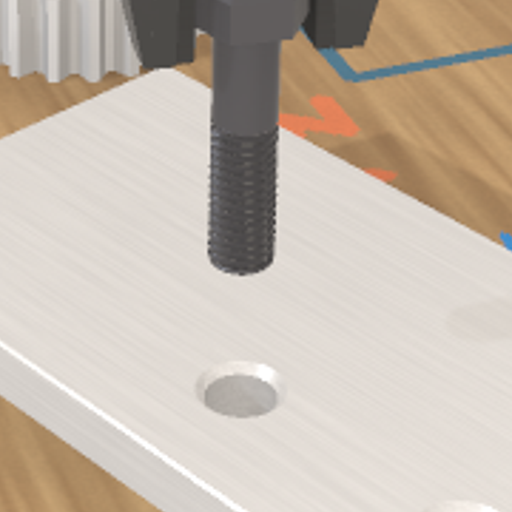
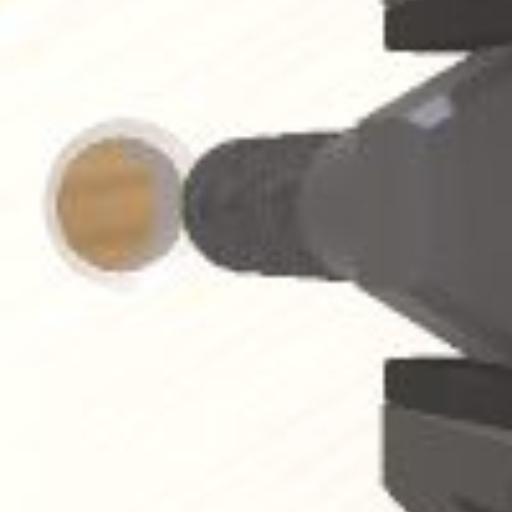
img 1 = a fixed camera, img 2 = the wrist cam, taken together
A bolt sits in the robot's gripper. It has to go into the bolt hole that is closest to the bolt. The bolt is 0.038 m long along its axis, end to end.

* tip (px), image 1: (241, 257)
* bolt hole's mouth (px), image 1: (241, 388)
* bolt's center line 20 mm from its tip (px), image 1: (244, 110)
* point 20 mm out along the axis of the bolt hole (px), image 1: (244, 249)
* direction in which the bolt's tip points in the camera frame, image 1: [-0.01, 0.90, 0.43]
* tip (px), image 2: (243, 205)
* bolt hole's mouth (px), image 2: (127, 204)
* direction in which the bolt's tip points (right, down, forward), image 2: [-0.24, 0.00, 0.97]
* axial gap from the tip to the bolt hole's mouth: 17.7 mm
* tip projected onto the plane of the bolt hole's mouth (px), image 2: (151, 205)
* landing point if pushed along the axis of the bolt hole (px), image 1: (237, 380)
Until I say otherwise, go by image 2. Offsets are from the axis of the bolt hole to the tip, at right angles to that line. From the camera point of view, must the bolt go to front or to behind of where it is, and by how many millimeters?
To front, 1.6 mm
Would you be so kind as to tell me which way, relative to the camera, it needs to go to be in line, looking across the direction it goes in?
Toward the camera
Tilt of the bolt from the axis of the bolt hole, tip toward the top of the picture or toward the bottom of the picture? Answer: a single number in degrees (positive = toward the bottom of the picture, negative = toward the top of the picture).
0
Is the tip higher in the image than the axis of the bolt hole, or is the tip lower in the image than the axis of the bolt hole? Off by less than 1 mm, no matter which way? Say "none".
none
